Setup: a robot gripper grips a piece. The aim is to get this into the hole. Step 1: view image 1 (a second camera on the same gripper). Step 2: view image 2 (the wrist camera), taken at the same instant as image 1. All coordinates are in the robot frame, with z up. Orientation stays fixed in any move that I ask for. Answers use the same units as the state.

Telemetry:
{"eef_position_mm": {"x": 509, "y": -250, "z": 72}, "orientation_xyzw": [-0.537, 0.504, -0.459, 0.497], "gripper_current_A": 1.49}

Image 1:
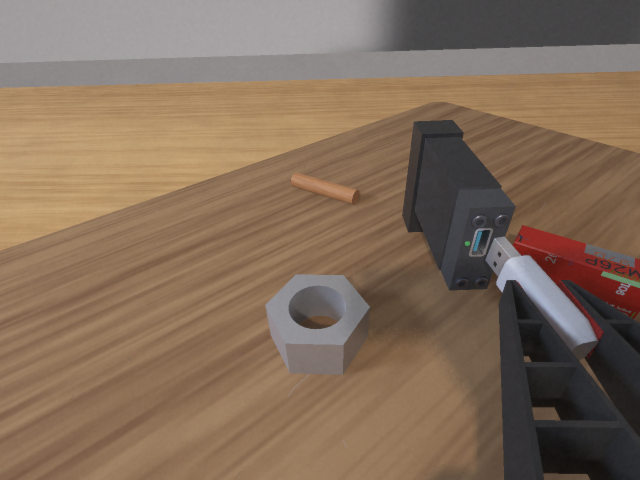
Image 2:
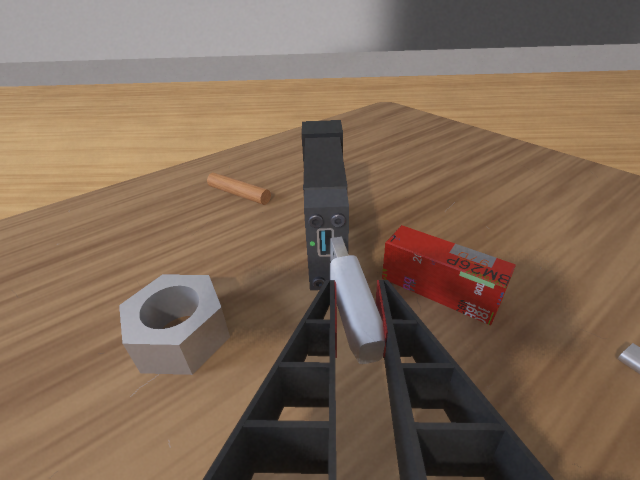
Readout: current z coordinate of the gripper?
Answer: 72
